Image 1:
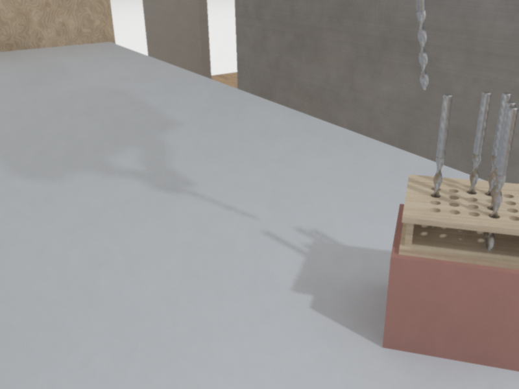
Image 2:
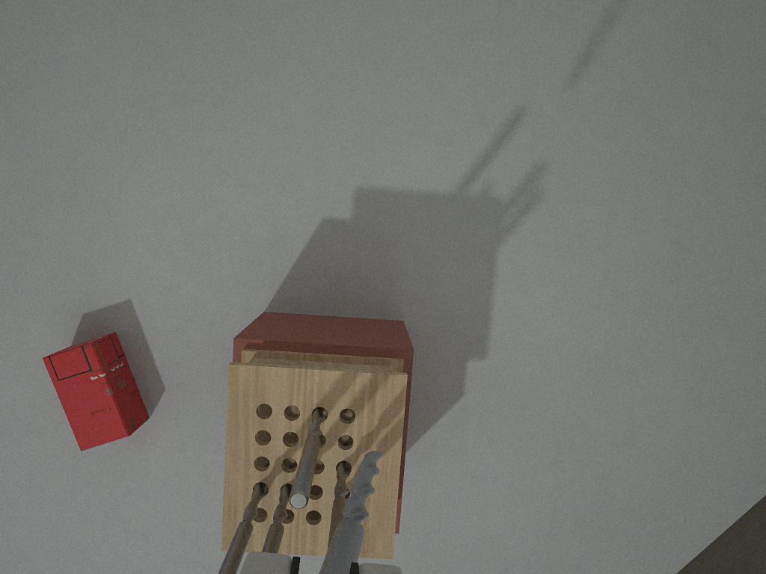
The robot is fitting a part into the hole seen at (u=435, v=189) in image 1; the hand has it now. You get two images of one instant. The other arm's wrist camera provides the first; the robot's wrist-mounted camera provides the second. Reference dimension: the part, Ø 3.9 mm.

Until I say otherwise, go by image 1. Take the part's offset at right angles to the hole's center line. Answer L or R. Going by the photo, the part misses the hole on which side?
L
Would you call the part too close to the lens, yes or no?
No
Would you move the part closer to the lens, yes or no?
Yes
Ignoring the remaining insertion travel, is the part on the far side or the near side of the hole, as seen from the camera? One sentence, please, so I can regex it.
It is on the far side.
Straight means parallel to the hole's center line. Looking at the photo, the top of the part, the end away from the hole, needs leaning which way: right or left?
right
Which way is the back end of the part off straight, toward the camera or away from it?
Toward the camera, by 7°.
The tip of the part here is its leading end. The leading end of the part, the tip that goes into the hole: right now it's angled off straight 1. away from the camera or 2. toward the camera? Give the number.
1
